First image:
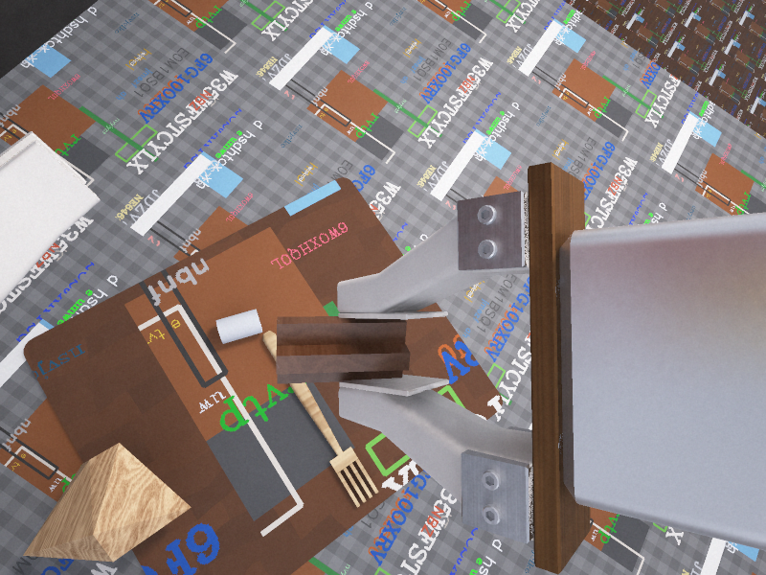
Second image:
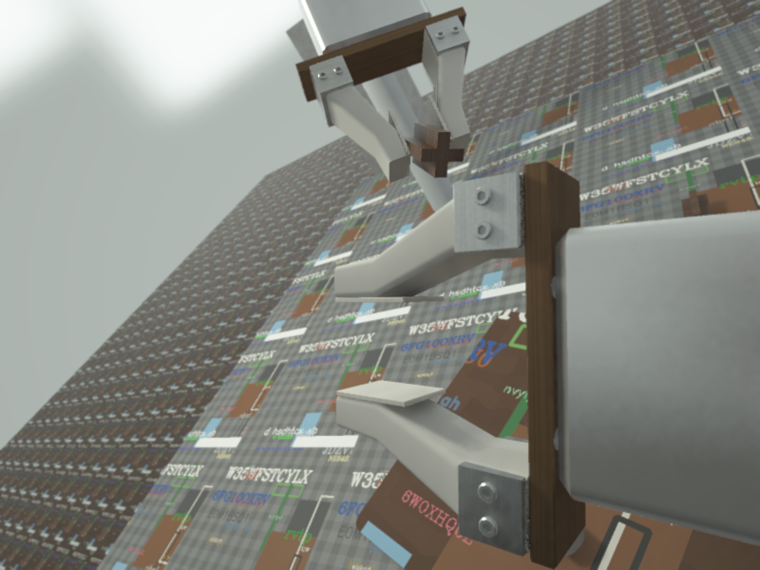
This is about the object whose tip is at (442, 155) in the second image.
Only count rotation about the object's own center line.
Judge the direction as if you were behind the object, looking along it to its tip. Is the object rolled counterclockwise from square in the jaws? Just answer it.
Yes

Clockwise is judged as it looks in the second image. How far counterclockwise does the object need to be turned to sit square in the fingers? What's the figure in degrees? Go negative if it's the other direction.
19

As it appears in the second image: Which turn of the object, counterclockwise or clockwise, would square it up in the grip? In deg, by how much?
19 degrees counterclockwise

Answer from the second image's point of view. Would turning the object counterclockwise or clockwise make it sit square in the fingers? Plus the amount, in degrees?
19 degrees counterclockwise

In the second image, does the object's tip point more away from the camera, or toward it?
Toward
